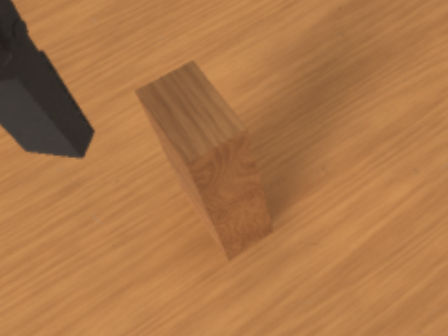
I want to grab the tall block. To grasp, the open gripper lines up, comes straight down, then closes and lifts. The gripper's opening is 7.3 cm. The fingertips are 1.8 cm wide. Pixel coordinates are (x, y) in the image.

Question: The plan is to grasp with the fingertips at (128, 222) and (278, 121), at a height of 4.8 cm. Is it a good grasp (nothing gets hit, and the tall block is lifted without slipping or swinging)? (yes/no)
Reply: yes
